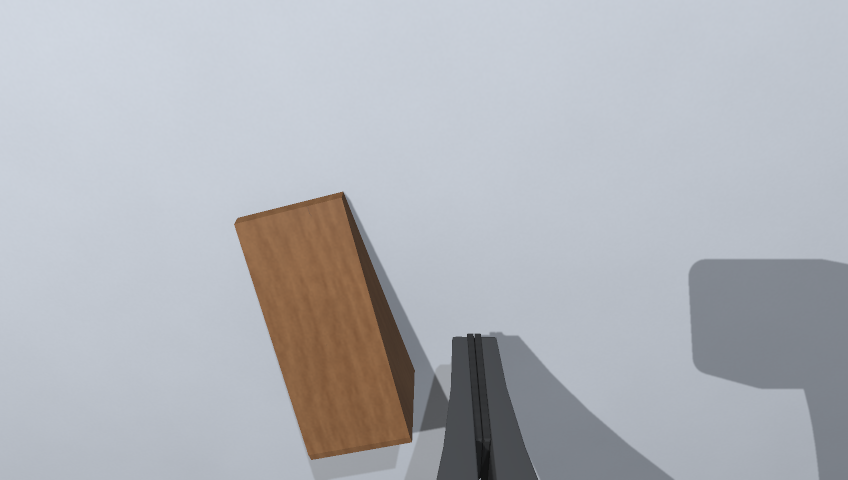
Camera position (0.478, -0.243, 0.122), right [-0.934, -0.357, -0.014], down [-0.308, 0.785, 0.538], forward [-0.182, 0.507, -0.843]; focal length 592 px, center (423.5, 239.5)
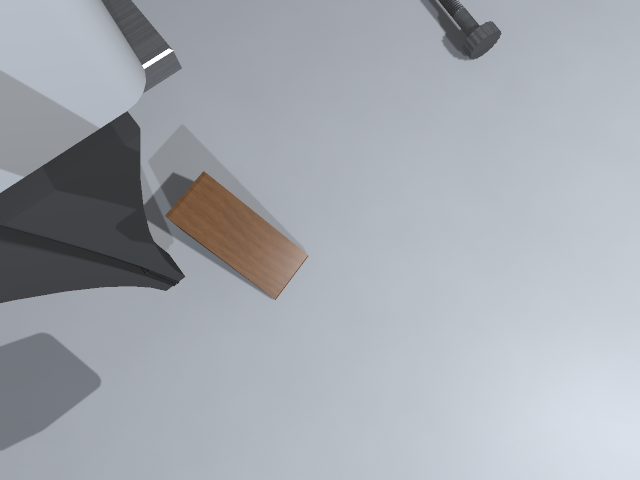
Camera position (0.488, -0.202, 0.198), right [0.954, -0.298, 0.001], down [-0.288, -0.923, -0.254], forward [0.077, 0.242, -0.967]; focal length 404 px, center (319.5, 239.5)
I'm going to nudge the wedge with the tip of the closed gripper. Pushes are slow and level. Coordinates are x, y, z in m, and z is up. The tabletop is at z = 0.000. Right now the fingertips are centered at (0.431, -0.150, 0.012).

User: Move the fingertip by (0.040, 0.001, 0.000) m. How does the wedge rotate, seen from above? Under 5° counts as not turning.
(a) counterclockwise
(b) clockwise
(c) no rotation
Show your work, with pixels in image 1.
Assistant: The push goes from (472, 353) to (318, 312).
In image 1, it goes mostly left.
The center of mass is at (339, 344). Projected to the push's height, it's at (337, 355).
The push's line passes above the center of mass.
Pushing left, above the center of mass, turns it counterclockwise.
Answer: a
